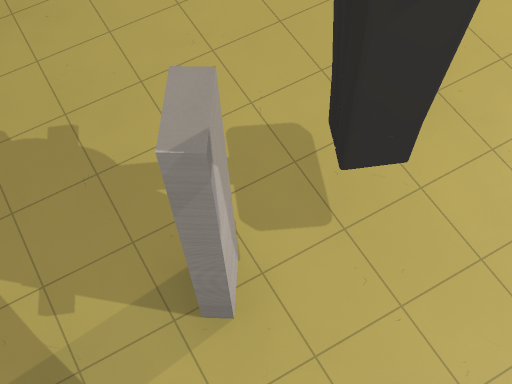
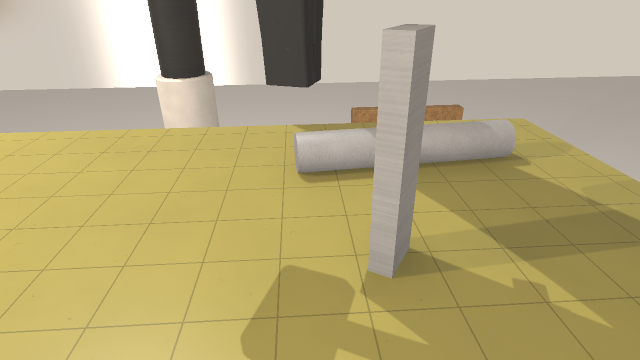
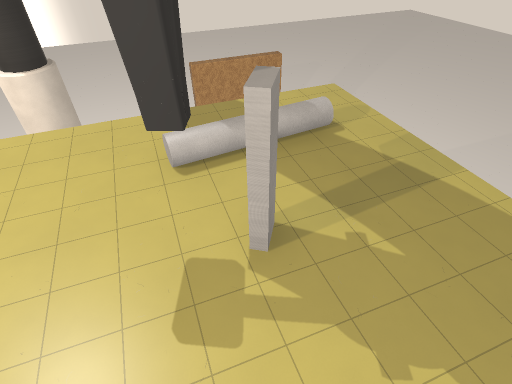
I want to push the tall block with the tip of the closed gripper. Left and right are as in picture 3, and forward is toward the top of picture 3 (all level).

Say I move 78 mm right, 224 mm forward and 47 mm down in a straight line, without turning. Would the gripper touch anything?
No
